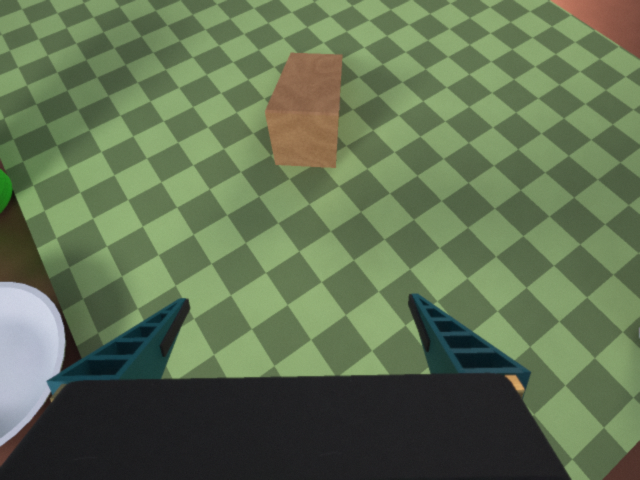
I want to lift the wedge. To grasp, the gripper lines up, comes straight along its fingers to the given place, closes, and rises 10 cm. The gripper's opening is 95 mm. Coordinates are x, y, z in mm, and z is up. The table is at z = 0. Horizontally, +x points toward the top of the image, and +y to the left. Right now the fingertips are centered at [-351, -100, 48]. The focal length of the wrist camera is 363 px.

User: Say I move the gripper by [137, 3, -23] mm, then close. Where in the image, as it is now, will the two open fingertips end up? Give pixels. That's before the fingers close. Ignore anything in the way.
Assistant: [228, 104] and [374, 102]

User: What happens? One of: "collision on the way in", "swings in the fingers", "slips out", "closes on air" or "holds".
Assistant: holds

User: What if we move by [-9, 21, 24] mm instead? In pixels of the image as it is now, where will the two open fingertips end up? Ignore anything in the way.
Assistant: [108, 311] and [367, 306]

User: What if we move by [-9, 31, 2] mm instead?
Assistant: [110, 323] and [336, 318]

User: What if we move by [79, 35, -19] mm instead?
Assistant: [160, 176] and [326, 173]

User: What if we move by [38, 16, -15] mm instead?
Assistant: [179, 238] and [363, 234]

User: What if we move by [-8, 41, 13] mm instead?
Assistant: [71, 315] and [312, 311]

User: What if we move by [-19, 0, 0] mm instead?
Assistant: [183, 347] and [412, 343]

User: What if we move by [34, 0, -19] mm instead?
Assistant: [211, 248] and [394, 245]
